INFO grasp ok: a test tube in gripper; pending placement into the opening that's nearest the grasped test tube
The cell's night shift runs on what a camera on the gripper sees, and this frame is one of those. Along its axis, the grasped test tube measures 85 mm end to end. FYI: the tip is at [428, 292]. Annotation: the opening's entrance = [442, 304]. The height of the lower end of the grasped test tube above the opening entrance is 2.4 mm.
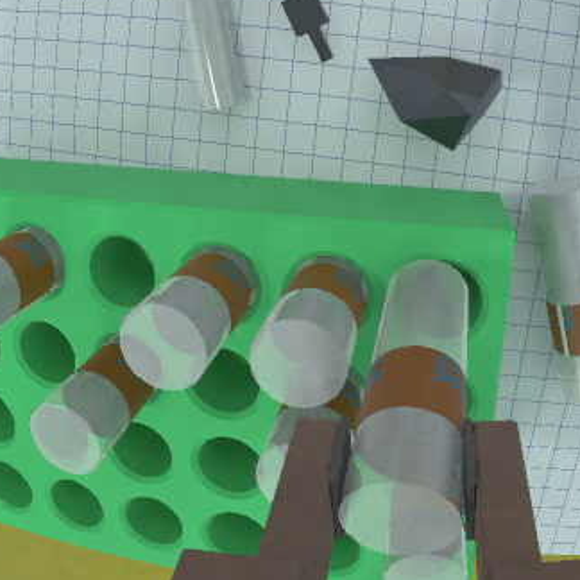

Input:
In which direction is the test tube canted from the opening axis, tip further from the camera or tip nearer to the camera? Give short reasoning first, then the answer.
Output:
If it were straight, the test tube would be seen about 21° from end-on
It's seen about 33° from end-on
Its rear end leans 33 - 21 = 12° further from the camera, so its tip points nearer to the camera
Answer: nearer
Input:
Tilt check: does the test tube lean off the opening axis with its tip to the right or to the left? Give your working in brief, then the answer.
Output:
Tip at [428, 292]
50 mm back along its center line: [414, 405]
If it were straight, that would be at [426, 369]
The difference has a component of 12.6 px to the left
At about 4.37 px/mm, that's 12.6 / 4.37 = 2.9 mm
Its rear end leans asin(2.9 / 50) = 3° that way, so its tip points to the right
Answer: right
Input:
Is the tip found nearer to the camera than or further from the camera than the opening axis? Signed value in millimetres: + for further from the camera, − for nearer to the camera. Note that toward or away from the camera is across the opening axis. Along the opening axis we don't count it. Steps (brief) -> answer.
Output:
Tip at [428, 292], opening at [442, 304]
Gap along the axis ≈ 2.4 mm
Pushed straight in, it lands at [428, 289]
Its miss has a component of 15.3 px nearer to the camera
Scale that way ≈ 3.08 px/mm
Offset = 15.3 / 3.08 = 5.0 mm
Answer: -5.0
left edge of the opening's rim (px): [401, 304]
